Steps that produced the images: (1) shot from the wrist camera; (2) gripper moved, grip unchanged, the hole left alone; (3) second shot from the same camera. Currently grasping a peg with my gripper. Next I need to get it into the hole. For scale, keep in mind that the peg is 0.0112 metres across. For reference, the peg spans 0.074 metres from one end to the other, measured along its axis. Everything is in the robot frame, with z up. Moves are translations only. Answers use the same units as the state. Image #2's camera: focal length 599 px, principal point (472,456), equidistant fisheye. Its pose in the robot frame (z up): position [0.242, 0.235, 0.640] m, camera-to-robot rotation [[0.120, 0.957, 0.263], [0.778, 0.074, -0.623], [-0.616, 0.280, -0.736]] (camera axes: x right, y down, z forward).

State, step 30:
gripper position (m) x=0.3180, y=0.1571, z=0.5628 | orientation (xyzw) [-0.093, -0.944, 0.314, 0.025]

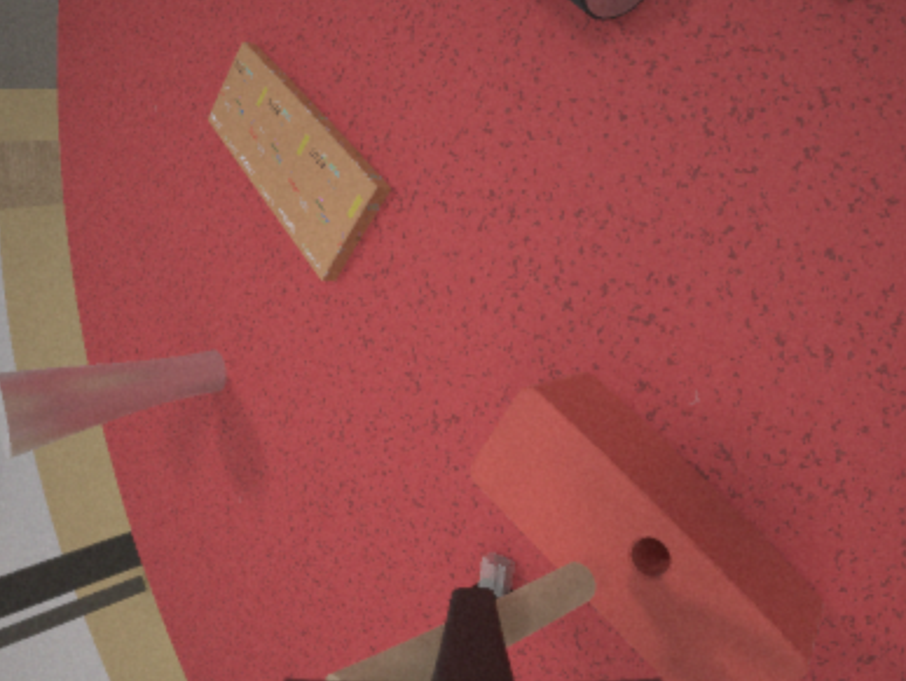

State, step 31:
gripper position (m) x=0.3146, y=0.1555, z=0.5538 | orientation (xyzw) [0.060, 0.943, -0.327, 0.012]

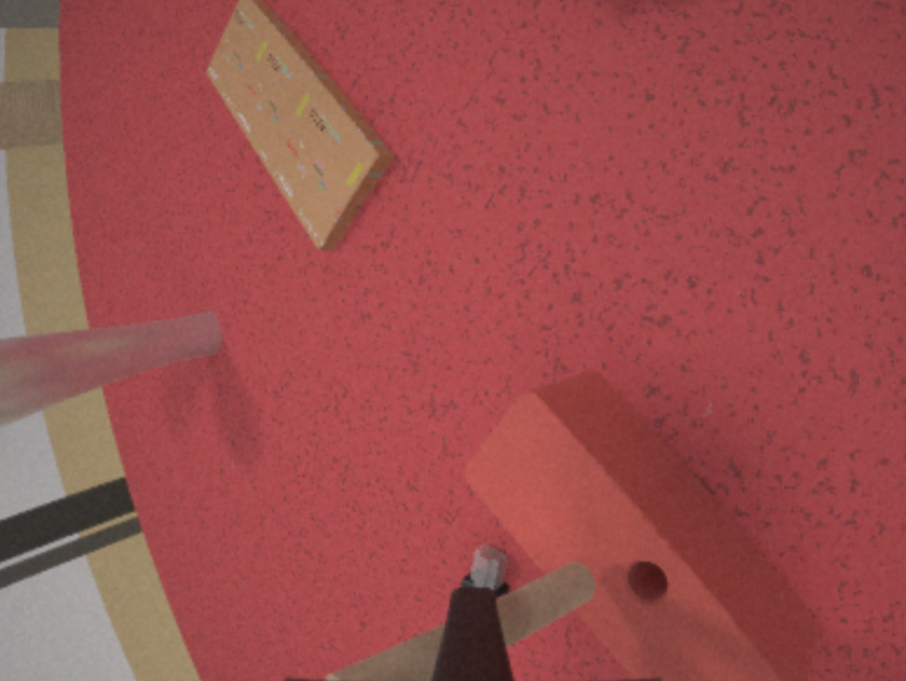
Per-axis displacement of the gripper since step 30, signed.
x=-0.0034, y=-0.0016, z=-0.0090
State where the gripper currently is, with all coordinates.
x=0.3146, y=0.1555, z=0.5538
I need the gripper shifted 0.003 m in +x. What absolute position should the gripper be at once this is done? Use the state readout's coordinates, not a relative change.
x=0.3176, y=0.1555, z=0.5538
